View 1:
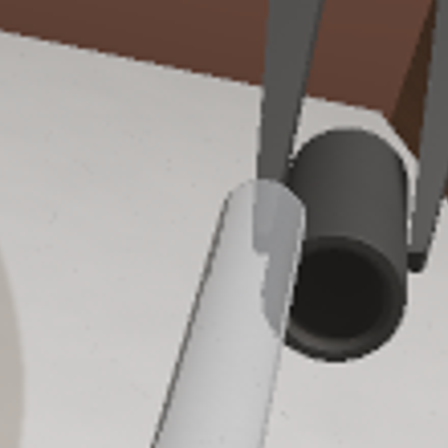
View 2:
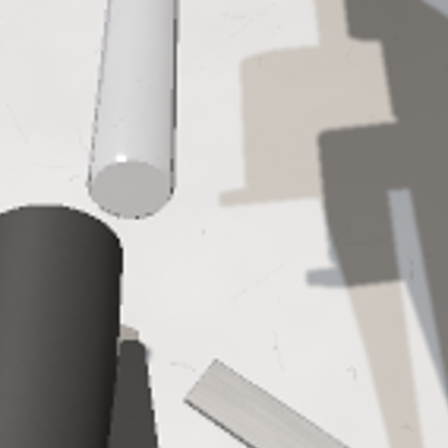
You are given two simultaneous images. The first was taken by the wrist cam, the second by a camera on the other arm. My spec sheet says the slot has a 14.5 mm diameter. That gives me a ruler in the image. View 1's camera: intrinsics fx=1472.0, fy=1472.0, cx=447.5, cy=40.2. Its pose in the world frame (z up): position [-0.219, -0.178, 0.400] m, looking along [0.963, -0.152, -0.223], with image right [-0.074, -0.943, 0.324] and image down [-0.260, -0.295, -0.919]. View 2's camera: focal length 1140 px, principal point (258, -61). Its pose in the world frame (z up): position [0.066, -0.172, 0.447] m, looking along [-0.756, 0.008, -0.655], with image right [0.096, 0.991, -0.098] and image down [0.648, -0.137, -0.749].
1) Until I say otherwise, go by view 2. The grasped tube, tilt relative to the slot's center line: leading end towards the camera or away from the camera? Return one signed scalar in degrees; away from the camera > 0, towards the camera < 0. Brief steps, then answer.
Leading end at (130, 190)
30 mm back along its center line: (139, 51)
If it were straight, that would be at (138, 36)
The difference has a component of 14.2 px away from the camera
At about 4.86 px/mm, that's 14.2 / 4.86 = 2.9 mm
Its rear end leans asin(2.9 / 30) = 6° that way, so its leading end points towards the camera
So: -6

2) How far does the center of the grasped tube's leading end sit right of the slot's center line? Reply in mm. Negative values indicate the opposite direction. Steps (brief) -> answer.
Leading end at (130, 190), slot at (48, 251)
Gap along the axis ≈ 0.7 mm
Pushed straight in, it lands at (130, 194)
Its miss has a component of 77.4 px right
Scale that way ≈ 7.5 px/mm
Offset = 77.4 / 7.5 = 10.3 mm
So: 10.3

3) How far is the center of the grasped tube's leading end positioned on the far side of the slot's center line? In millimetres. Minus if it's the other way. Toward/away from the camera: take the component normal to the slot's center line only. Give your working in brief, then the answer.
View 2: leading end at (130, 190), slot at (48, 251)
View 1: leading end at (264, 213), slot at (334, 299)
Let g be the gap along the axis, d the offset away from view 2's camera, and s the offset to the right in view 2
s ≈ 10.3 mm
In view 2 it looks 8.5 mm out along the axis: 0.79 g - 0.61 d + 0.02 s = 8.5
In view 1 it looks -10.5 mm out along the axis: 0.47 g + 0.88 d + 0.04 s = -10.5
Solving: g = 0.7 mm, d = -12.7 mm
So: -12.7

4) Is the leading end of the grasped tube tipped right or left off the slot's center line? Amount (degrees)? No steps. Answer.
Left, 1 degree

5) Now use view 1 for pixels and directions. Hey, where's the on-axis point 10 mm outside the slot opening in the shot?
(329, 334)

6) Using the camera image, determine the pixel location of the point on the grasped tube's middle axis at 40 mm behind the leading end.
(221, 392)

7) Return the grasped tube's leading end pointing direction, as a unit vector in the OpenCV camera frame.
[0.01, -0.40, 0.92]

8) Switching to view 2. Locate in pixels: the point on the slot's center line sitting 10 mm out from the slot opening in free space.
(54, 194)

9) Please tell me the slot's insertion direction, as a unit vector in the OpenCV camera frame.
[0.05, 0.60, -0.80]

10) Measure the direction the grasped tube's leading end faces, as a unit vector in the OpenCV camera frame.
[0.05, 0.52, -0.85]

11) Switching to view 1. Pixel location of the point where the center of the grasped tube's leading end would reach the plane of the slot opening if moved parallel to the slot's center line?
(265, 211)

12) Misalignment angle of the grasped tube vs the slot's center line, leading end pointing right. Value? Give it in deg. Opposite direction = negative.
0

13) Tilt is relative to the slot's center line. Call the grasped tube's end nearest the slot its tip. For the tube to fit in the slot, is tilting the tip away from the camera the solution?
Yes

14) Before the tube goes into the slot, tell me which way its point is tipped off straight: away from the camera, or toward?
Toward
